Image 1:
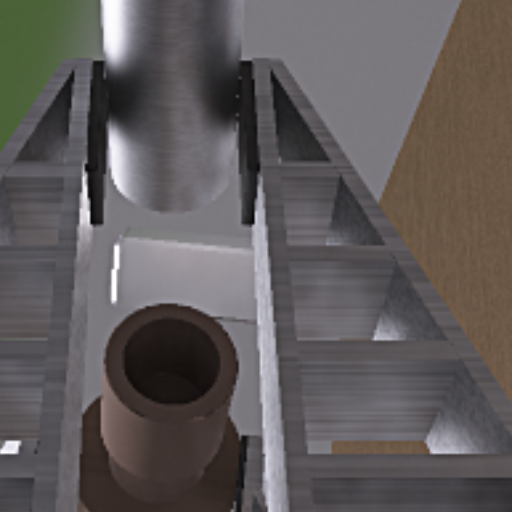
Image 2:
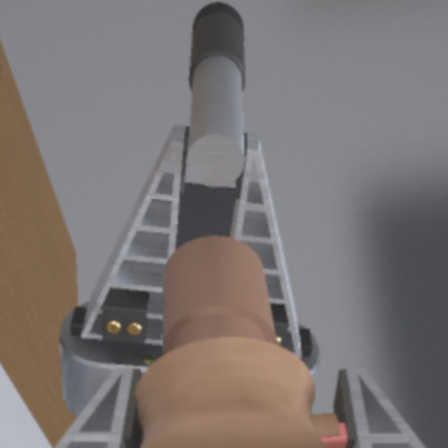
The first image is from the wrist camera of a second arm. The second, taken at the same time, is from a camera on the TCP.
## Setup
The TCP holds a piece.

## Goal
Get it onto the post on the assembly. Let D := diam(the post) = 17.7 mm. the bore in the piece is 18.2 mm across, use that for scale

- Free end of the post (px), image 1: x=171, y=164
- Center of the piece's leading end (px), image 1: x=171, y=360
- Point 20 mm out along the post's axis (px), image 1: x=171, y=245
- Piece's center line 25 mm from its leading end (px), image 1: x=162, y=422
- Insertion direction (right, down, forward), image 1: [0.01, -0.69, -0.72]
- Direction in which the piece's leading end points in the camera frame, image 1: [0.08, -0.68, -0.73]
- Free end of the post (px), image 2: x=215, y=161
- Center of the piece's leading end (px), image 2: x=213, y=277
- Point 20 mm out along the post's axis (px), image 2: x=215, y=197
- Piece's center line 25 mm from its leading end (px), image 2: x=219, y=349
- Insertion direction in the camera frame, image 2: [0.01, -0.74, 0.67]
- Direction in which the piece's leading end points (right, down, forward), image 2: [-0.06, -0.74, 0.67]
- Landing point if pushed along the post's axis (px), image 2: x=215, y=155
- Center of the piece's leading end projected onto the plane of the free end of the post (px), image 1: x=173, y=154
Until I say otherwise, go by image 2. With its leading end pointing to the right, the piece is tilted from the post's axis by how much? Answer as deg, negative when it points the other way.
-4
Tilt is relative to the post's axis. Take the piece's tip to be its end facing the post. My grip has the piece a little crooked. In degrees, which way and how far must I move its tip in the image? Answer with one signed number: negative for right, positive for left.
-4°
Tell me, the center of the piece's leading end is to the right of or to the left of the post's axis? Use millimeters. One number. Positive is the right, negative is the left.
-0.1
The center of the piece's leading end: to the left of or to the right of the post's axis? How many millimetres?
0.1 mm left
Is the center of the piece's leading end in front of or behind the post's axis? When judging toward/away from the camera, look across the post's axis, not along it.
In front
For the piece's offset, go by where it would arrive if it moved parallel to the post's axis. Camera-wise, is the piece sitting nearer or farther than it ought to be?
nearer
